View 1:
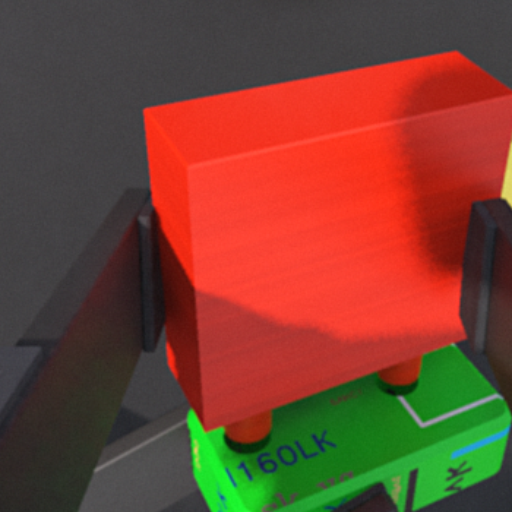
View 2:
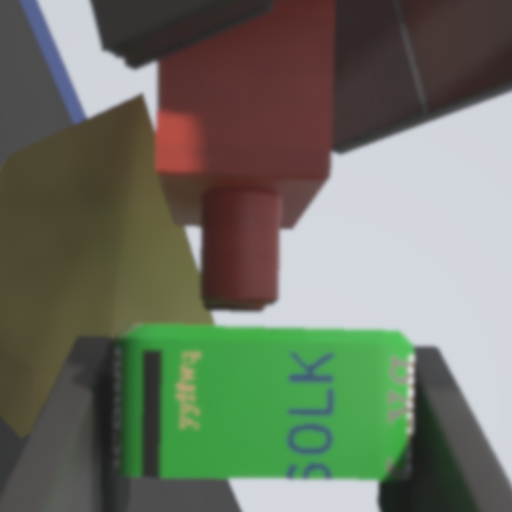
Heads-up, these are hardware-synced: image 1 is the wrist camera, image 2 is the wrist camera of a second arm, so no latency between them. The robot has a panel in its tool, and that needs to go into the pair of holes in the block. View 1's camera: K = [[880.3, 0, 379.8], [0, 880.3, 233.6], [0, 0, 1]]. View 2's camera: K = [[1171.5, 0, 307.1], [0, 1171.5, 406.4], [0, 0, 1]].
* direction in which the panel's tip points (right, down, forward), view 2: [-0.02, 1.00, 0.06]
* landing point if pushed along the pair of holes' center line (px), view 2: (236, 328)
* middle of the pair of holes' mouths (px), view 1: (325, 406)
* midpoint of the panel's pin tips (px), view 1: (325, 397)
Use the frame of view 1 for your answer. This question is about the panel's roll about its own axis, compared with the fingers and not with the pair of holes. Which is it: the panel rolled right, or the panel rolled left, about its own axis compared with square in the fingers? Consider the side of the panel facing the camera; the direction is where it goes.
right
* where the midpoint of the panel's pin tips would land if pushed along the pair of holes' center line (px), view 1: (325, 406)
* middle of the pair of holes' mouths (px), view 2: (235, 328)
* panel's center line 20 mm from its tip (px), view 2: (239, 146)
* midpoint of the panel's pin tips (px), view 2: (236, 308)
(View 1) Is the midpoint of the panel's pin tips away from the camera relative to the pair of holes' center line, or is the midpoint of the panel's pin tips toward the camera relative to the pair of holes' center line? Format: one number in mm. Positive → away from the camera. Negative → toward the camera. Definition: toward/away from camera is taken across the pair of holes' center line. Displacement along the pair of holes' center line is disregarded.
0.0
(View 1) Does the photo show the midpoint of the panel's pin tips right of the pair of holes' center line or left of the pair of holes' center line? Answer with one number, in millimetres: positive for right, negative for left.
0.0
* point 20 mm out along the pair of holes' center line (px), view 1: (329, 330)
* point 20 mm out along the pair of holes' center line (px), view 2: (238, 166)
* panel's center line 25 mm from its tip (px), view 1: (330, 298)
